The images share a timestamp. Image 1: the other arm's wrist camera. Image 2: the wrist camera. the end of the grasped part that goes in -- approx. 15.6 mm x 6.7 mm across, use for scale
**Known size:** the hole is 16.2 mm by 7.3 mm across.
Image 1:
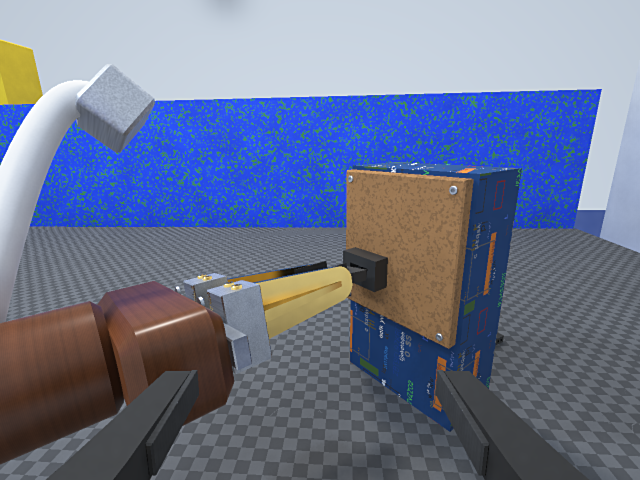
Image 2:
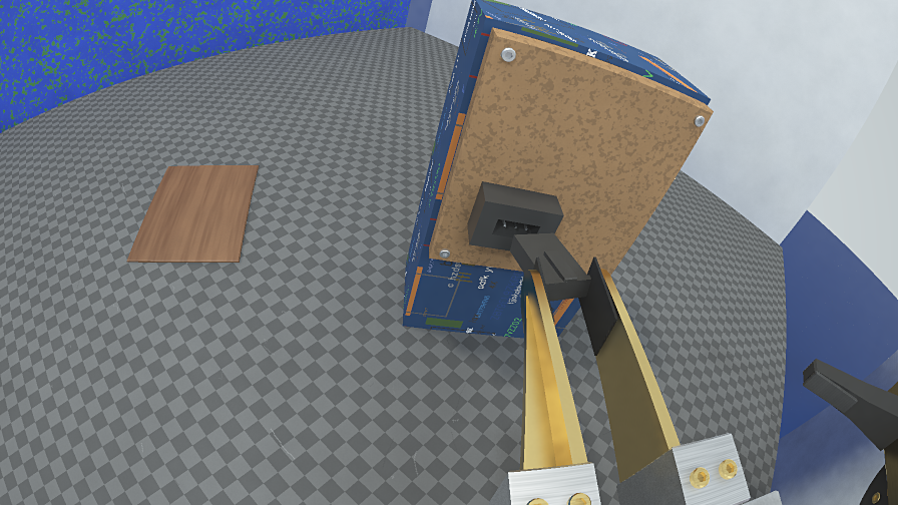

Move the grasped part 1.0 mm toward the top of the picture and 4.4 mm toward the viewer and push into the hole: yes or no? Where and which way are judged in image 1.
No. That move goes the wrong way. Swing the grasped part's back end 4° toward the bottom of the picture and 15° away from the viewer, pivoting on its leading end. Turn it 5° clockwise, as seen from its back end. Shift the grasped part 1.0 mm toward the top of the picture and 4.4 mm away from the viewer. Then push it straight in.
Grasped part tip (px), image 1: (356, 272)
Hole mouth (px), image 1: (358, 270)
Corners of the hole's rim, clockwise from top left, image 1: (349, 262), (367, 268), (367, 279), (349, 272)
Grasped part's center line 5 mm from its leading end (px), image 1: (351, 273)
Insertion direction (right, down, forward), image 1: [0.79, -0.18, 0.59]
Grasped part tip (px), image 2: (531, 241)
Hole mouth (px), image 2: (516, 230)
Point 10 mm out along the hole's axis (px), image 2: (520, 250)
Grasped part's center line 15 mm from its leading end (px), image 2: (550, 267)
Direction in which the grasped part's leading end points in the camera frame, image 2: [-0.26, -0.58, 0.77]
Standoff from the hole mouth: 6.2 mm
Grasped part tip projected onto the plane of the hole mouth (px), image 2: (528, 229)
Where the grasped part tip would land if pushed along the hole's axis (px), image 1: (363, 270)
